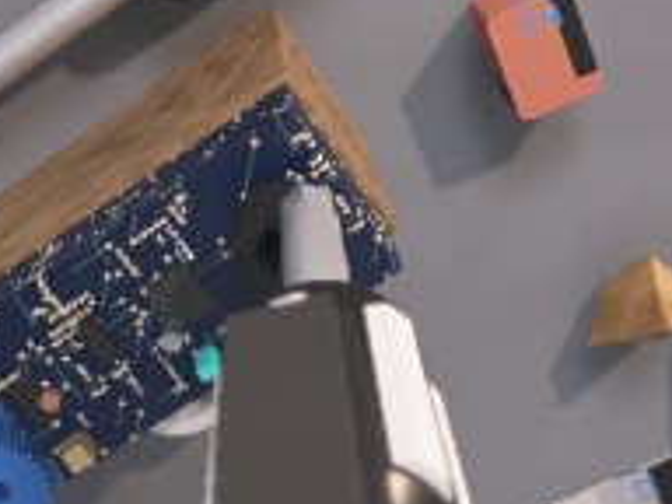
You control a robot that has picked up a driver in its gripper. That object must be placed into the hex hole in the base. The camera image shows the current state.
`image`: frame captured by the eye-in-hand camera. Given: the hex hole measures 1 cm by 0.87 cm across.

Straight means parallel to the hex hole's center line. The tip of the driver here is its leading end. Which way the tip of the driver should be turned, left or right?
It should be turned to the left.

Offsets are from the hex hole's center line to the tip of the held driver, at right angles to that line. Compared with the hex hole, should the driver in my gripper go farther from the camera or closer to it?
It should go farther from the camera.

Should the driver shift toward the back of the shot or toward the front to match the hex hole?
Toward the back

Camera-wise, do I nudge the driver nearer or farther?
farther

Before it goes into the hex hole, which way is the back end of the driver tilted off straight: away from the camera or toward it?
The back end is tilted 3° toward the camera.

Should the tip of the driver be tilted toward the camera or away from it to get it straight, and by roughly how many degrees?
Toward the camera, 3°

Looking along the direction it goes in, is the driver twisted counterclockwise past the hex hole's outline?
No.

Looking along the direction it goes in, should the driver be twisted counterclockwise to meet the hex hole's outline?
Yes.

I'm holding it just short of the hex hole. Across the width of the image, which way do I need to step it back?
To the left.

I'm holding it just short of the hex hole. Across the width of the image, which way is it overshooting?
To the right.
